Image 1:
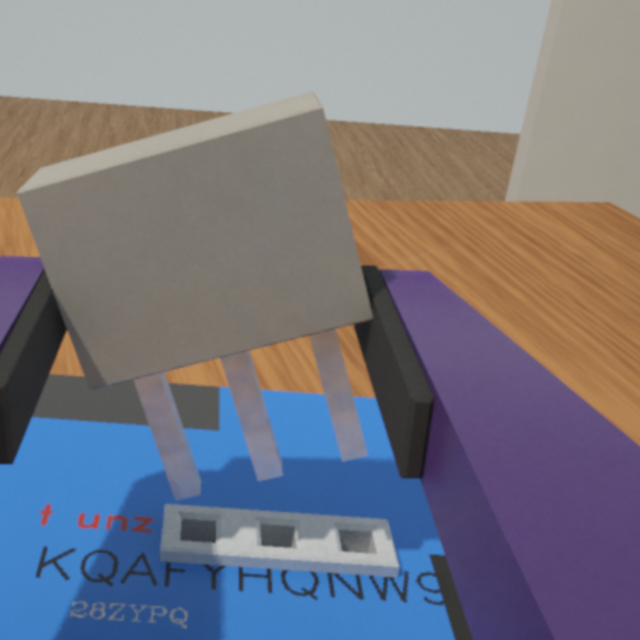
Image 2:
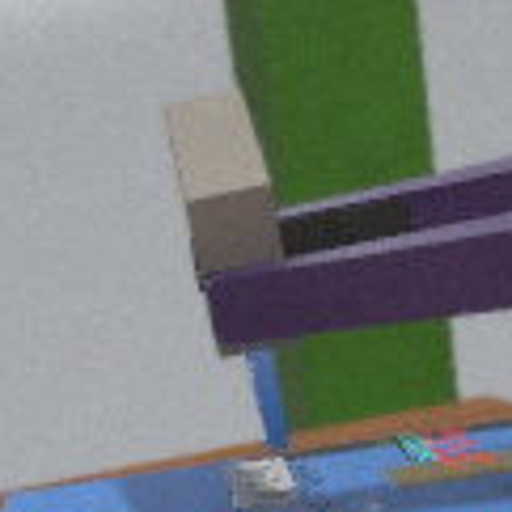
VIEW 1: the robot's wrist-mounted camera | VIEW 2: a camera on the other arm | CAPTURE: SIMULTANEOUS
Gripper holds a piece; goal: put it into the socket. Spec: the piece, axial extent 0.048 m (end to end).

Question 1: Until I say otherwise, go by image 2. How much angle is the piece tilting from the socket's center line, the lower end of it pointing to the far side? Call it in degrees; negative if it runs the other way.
21

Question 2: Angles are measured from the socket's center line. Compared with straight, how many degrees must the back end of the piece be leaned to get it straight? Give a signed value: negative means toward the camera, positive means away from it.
+21°

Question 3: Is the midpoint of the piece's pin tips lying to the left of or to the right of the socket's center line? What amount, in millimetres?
3.0 mm right

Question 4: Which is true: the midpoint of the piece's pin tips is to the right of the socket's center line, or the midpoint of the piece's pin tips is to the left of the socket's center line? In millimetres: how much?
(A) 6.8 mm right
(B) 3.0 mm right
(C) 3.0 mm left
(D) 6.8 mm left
B

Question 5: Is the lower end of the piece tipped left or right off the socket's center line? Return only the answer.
Right

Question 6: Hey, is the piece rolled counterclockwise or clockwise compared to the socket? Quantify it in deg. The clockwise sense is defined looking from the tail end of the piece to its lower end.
0°

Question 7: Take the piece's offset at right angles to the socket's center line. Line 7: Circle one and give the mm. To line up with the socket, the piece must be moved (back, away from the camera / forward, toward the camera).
Back, away from the camera, 2.6 mm

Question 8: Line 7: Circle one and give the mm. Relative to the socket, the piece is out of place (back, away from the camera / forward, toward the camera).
Forward, toward the camera, 2.6 mm
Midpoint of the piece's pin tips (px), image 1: [270, 471]
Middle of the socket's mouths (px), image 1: [278, 532]
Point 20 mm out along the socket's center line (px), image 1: [294, 419]
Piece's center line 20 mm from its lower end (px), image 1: [232, 345]
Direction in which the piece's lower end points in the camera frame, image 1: [0.27, 0.90, 0.35]
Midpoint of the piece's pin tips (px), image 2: [268, 407]
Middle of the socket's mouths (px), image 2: [261, 480]
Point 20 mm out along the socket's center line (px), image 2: [245, 366]
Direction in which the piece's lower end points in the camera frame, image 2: [0.16, 0.74, 0.66]
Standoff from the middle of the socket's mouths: 12.9 mm
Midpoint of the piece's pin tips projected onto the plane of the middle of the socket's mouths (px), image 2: [279, 480]
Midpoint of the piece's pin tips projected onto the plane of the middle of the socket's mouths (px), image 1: [260, 543]
